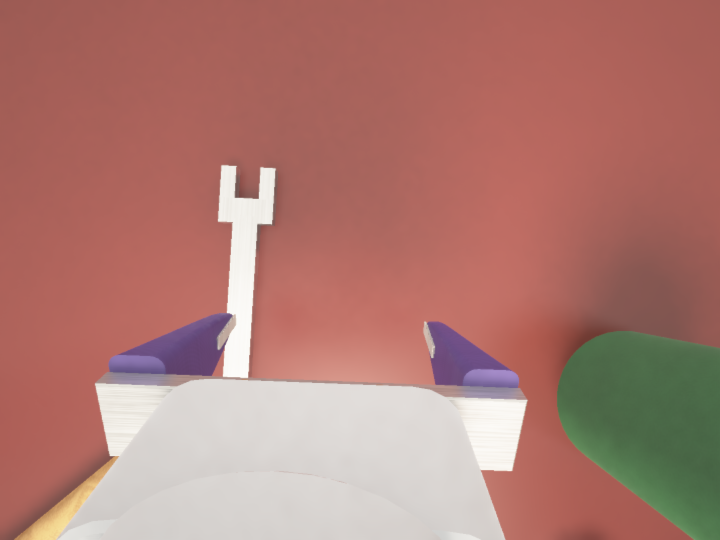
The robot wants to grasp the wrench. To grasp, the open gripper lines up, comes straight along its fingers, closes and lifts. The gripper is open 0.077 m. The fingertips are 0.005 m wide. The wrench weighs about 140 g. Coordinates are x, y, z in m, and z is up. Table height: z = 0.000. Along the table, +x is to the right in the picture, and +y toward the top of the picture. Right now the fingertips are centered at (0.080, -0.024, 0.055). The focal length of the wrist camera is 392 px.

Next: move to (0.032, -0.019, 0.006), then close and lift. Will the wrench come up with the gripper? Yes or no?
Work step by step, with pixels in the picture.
Open fingertips: (175, 301) and (319, 307)
Their height above the table: 0.006 m
Way in: clear.
The fingers overlap it by 0.002 m from their tips.
Width at the pads: 0.012 m
Once gripped, the pads press on it head-on.
Weight: about 140 g
Center of mass: (242, 299)
The pads can hold that.
Answer: Yes

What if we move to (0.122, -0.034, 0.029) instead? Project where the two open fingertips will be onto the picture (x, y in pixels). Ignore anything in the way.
(341, 335) and (502, 342)

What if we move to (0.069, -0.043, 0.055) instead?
(209, 366) and (397, 373)

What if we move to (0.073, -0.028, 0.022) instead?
(242, 321) and (398, 327)

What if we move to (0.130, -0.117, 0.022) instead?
(358, 502) and (514, 508)

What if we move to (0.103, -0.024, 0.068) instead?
(287, 322) and (489, 330)

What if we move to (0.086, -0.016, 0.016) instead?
(272, 295) and (422, 301)
